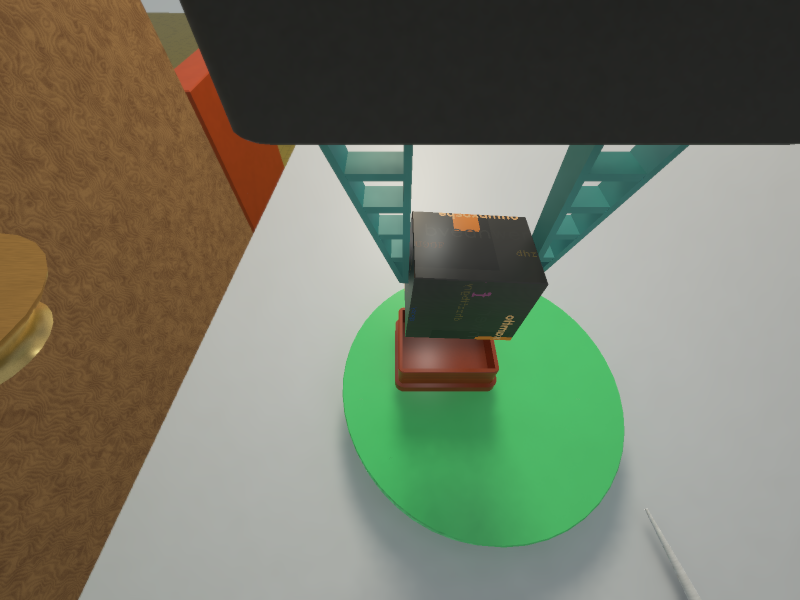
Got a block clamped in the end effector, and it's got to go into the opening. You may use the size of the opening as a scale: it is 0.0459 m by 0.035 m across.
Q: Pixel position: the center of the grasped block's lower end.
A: [454, 306]
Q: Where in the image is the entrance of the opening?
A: [446, 337]
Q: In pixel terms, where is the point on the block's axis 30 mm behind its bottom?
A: [469, 260]
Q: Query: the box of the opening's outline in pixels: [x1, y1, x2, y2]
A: [402, 310, 495, 368]
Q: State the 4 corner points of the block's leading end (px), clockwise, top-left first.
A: [404, 275], [496, 279], [510, 340], [405, 337]
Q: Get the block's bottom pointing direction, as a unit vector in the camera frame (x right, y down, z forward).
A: [-0.07, 0.59, 0.80]
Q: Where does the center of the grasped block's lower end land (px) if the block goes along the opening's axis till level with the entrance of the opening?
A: [446, 338]
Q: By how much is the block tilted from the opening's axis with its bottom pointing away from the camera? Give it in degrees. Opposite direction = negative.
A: -1
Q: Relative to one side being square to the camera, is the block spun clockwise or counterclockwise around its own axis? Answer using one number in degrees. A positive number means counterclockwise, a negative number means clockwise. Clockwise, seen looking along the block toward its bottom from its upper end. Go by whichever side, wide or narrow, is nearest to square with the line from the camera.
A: +21
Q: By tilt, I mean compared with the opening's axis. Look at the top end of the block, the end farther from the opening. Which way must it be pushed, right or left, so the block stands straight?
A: Left
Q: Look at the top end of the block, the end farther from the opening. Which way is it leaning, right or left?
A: Right
